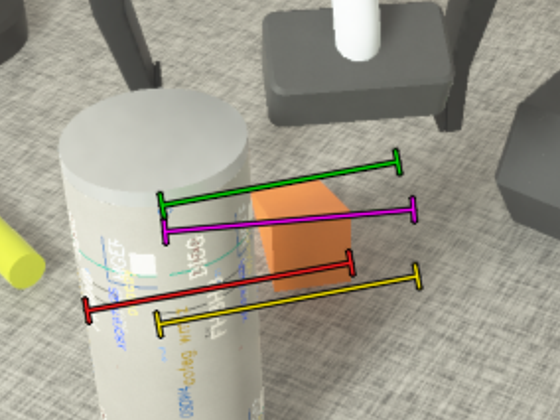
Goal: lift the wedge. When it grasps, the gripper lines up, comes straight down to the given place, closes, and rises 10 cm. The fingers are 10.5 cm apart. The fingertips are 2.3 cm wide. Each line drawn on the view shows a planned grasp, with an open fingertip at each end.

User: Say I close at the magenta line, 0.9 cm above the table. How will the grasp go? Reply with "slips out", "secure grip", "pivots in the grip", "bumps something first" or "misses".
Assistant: secure grip
